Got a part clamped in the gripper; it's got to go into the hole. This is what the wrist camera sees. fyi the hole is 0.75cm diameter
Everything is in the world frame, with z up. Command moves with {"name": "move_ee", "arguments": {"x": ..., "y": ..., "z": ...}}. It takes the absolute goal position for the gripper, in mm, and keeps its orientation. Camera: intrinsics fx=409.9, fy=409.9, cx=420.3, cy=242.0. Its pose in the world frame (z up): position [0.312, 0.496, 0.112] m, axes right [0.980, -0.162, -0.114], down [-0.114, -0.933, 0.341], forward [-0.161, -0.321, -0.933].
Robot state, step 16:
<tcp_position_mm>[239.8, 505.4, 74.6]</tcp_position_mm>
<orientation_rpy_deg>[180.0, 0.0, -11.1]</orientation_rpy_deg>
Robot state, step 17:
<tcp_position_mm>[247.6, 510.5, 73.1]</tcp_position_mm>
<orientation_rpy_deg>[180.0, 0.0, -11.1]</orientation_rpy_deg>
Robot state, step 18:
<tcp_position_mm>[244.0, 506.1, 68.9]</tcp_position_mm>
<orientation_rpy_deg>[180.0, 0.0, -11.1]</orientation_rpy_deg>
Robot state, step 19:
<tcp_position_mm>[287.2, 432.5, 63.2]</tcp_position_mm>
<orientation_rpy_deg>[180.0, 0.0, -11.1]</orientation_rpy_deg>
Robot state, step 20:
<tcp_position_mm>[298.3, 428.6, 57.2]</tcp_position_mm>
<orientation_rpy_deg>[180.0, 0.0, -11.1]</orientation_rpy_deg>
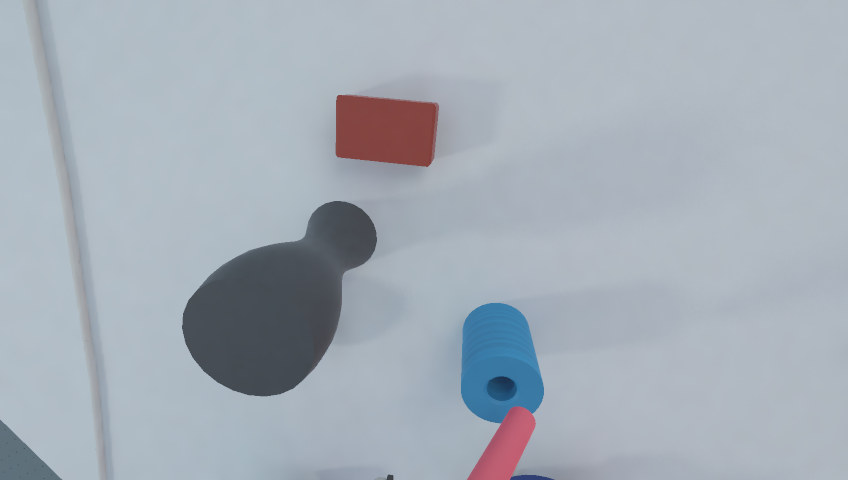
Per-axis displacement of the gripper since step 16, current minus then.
[58.5, -76.8, -17.4]
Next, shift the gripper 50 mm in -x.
{"name": "move_ee", "arguments": {"x": 248.3, "y": 428.6, "z": 57.2}}
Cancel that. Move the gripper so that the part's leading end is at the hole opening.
{"name": "move_ee", "arguments": {"x": 294.6, "y": 430.3, "z": 49.1}}
